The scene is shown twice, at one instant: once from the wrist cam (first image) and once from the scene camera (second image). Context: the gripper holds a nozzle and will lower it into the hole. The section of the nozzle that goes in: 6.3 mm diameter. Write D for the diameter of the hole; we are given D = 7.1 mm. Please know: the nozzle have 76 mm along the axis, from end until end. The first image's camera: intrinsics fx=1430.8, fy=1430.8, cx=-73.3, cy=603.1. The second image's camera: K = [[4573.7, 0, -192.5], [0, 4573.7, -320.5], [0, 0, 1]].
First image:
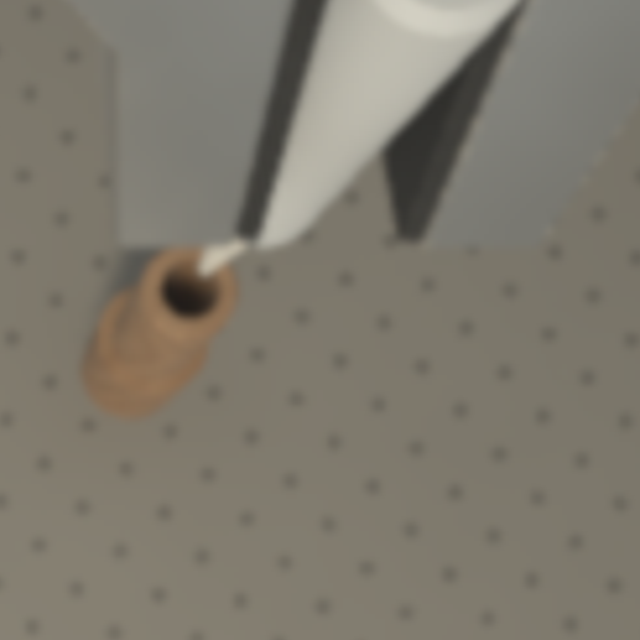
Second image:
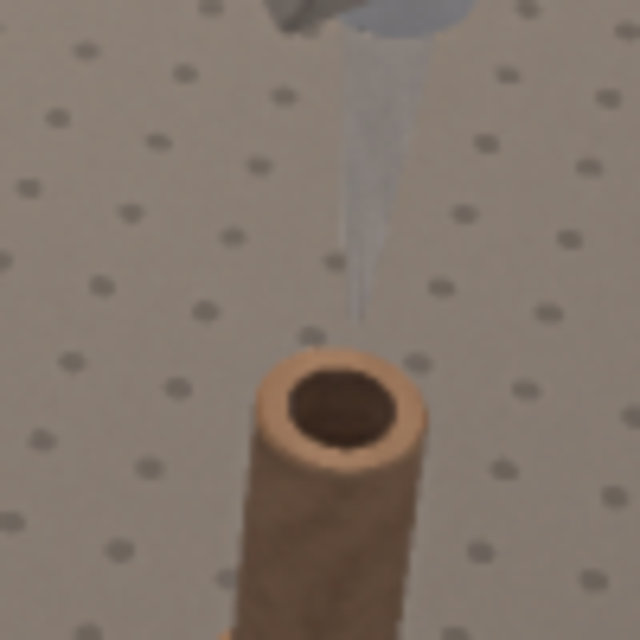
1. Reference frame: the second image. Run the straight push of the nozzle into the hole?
Yes. It's lined up and straight, so slide it straight in.

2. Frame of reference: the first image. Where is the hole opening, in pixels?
(190, 289)

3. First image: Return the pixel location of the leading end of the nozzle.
(204, 269)

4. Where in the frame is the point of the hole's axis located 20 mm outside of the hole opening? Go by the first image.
(224, 244)

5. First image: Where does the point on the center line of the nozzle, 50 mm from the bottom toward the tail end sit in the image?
(326, 105)

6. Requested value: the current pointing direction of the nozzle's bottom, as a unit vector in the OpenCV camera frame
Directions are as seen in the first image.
[0.01, 0.01, 1.00]

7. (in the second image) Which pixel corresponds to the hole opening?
(341, 408)

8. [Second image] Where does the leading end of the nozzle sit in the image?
(354, 317)

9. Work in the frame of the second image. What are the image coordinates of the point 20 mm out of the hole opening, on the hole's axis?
(367, 188)

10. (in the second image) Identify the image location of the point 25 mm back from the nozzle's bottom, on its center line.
(388, 28)

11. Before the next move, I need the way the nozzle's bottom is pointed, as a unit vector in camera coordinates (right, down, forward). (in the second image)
[-0.01, 0.78, 0.63]

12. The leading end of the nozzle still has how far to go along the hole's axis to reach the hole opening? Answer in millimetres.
9 mm

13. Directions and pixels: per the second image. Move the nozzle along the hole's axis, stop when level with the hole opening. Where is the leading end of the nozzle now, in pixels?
(343, 410)

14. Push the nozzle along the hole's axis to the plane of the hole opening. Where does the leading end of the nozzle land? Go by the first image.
(190, 287)

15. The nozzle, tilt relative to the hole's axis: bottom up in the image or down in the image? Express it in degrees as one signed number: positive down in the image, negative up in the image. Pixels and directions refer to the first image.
0

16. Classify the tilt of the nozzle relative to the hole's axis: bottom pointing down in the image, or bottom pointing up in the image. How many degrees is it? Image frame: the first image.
0 degrees
